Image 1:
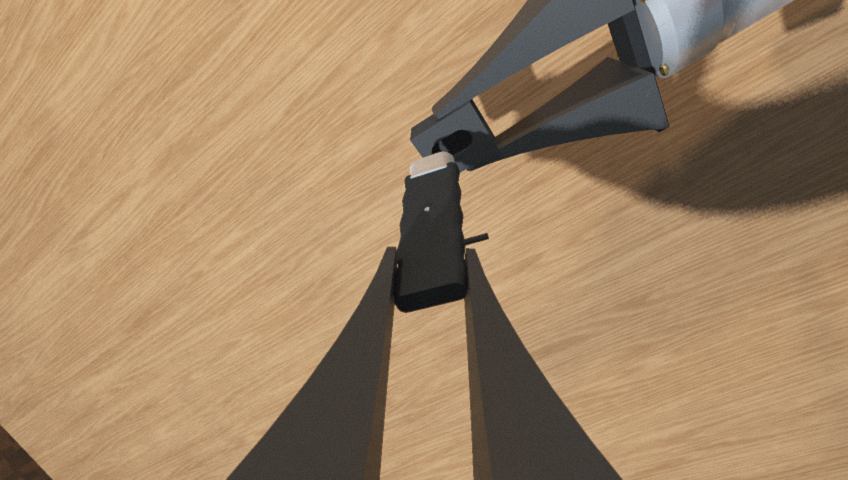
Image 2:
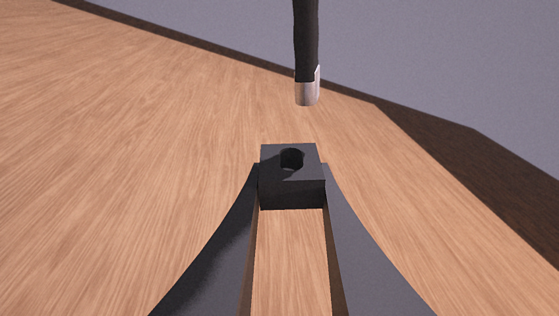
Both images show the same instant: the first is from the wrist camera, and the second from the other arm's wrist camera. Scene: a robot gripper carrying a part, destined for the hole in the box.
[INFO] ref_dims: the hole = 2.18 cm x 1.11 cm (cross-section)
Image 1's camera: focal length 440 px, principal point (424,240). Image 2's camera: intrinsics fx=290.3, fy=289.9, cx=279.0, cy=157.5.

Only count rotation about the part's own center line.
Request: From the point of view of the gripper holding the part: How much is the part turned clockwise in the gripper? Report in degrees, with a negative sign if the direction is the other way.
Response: -21
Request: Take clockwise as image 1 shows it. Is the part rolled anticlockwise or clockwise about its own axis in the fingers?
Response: anticlockwise
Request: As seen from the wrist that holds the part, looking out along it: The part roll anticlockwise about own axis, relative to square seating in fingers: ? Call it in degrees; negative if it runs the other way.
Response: 21
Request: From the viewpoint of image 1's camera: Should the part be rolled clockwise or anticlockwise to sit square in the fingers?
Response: clockwise
